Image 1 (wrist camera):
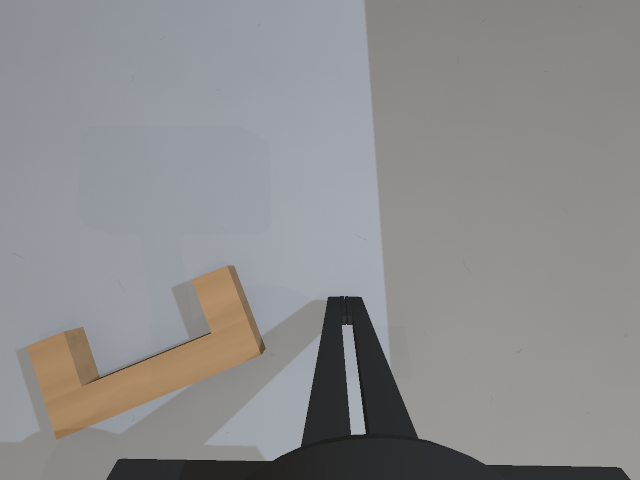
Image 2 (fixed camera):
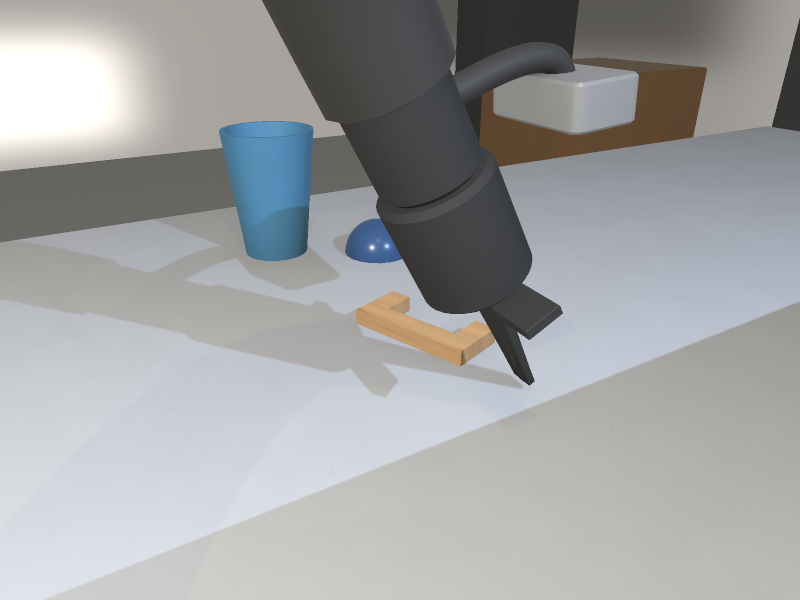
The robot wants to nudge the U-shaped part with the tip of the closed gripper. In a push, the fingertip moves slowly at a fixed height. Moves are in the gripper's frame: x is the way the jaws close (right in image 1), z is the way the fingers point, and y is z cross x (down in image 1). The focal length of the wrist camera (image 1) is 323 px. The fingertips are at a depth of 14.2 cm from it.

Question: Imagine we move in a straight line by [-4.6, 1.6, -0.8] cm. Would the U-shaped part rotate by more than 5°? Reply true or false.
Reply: false

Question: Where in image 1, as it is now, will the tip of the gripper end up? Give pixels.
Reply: [239, 339]

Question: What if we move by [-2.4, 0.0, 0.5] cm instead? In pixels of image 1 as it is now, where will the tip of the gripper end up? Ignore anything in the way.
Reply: [290, 293]
